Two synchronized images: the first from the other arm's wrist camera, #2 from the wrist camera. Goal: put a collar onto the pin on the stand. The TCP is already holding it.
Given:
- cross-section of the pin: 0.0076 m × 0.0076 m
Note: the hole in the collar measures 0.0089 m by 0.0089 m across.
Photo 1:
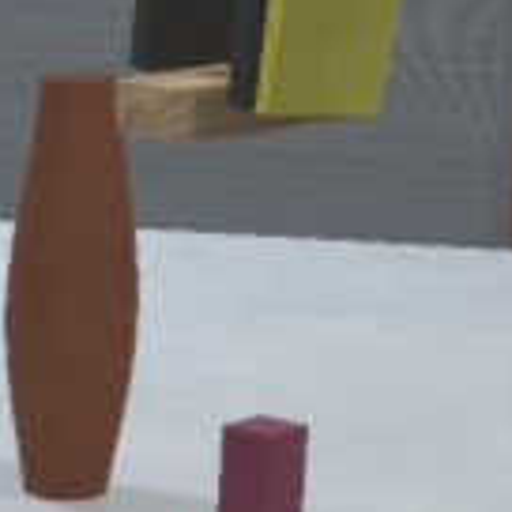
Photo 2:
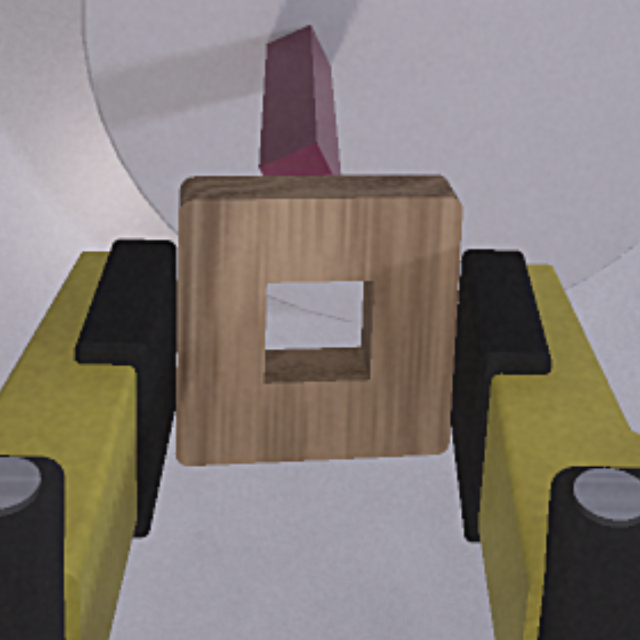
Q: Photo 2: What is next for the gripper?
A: Swing the collar's back end 4° left and 4° farther from the camera, pivoting on its leading end. Turn it 26° counterclockwise, as seen from its back end. Shift the collar 0.9 mm left and 5.0 mm farther from the camera. Then slide it straight on.
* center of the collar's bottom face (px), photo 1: (243, 123)
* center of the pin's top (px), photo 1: (265, 425)
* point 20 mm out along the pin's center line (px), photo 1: (275, 268)
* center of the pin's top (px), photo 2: (301, 182)
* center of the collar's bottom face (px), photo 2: (312, 301)
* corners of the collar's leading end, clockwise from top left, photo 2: (180, 175), (449, 173), (436, 418), (176, 428)
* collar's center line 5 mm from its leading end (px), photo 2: (317, 325)
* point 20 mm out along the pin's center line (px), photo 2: (302, 260)
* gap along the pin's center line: 37.9 mm
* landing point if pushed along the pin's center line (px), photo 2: (307, 142)
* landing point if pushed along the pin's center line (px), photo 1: (225, 427)

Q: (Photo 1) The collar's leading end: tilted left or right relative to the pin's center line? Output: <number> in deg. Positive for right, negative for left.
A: +6

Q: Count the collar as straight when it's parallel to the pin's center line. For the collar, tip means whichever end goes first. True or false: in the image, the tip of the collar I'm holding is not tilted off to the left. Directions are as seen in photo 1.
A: True
